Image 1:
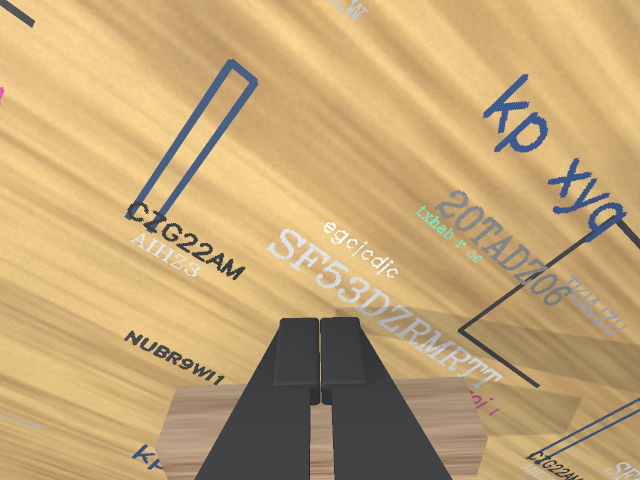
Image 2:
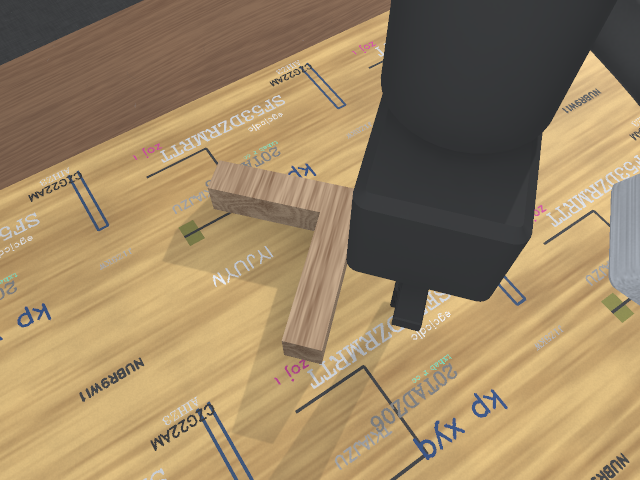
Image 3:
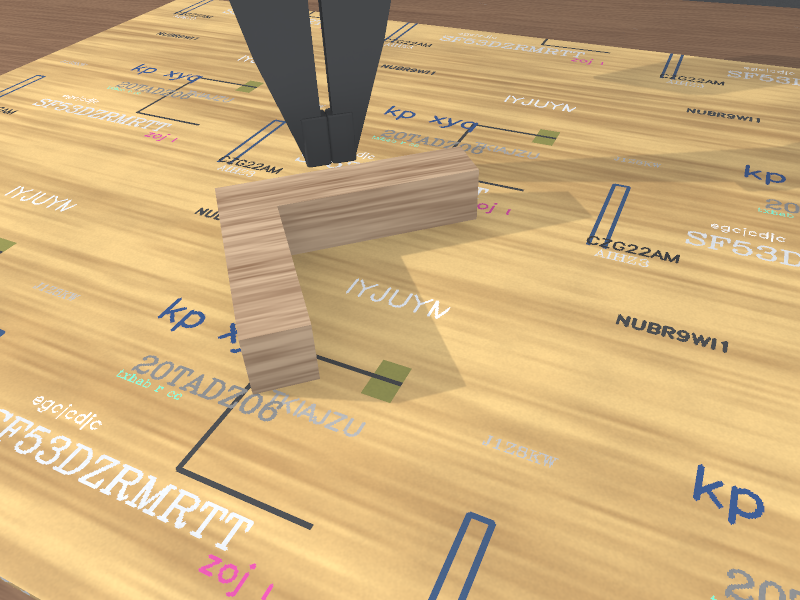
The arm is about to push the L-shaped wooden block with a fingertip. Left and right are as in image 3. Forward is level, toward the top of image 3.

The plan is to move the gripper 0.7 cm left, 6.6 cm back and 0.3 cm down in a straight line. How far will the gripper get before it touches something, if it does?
About 2.8 cm
